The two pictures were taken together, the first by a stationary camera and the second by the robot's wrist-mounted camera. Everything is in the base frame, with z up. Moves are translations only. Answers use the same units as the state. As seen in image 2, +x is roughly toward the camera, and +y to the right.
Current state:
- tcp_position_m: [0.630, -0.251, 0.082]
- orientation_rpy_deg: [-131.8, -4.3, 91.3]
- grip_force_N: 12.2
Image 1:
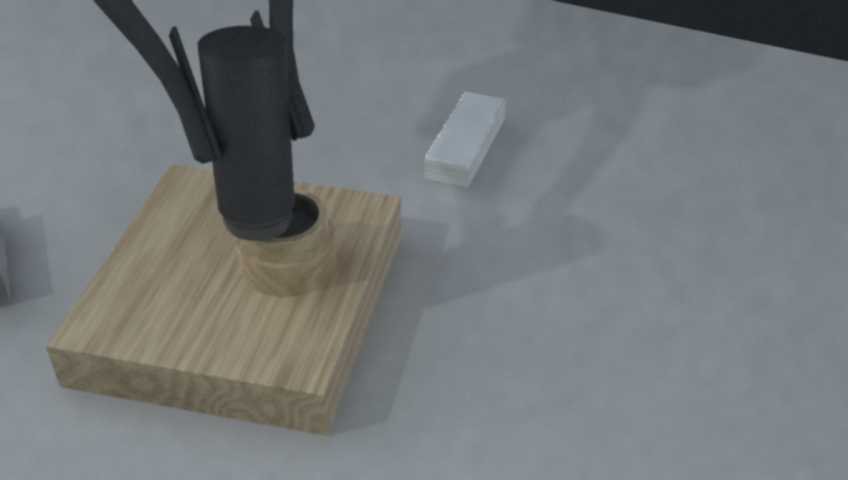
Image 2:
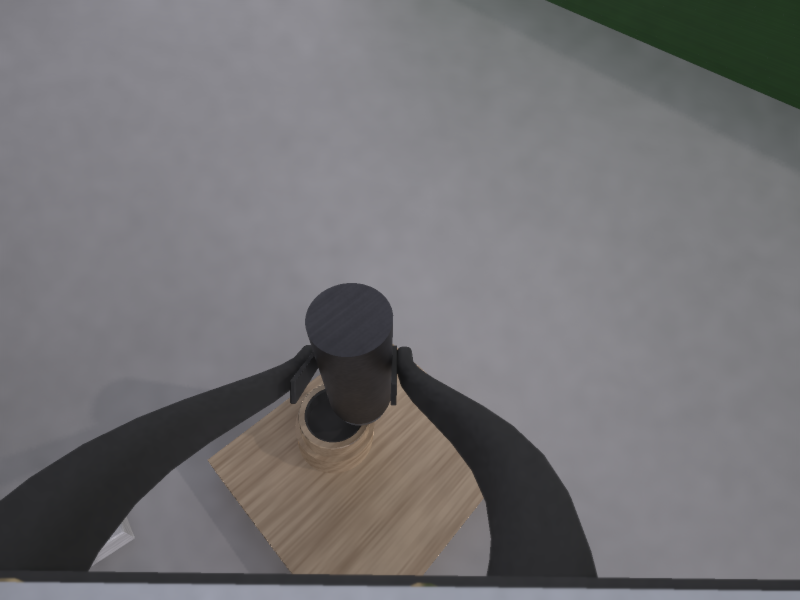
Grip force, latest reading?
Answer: 12.2 N
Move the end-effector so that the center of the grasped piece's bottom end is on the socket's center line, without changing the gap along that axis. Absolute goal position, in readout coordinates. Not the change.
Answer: [0.635, -0.262, 0.082]
